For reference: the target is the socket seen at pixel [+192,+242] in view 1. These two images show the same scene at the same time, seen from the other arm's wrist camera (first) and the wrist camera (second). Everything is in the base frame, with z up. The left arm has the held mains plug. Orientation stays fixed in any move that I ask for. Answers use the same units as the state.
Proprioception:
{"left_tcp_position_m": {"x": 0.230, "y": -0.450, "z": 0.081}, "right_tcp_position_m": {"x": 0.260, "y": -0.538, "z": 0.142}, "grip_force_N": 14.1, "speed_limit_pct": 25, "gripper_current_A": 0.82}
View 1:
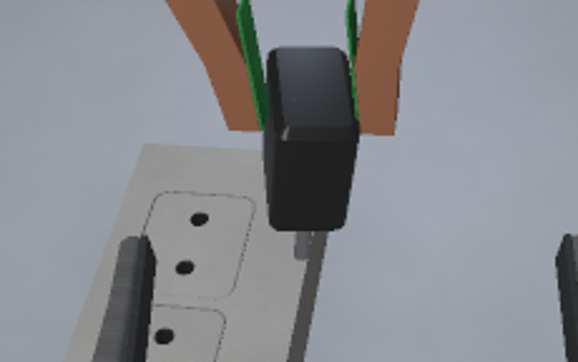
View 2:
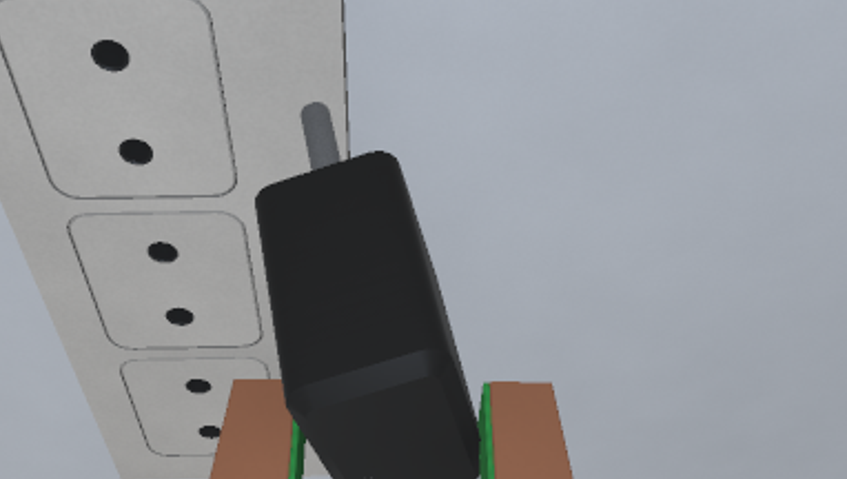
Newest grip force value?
14.1 N
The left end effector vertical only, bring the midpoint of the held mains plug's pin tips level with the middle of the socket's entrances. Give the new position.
{"x": 0.230, "y": -0.450, "z": 0.070}
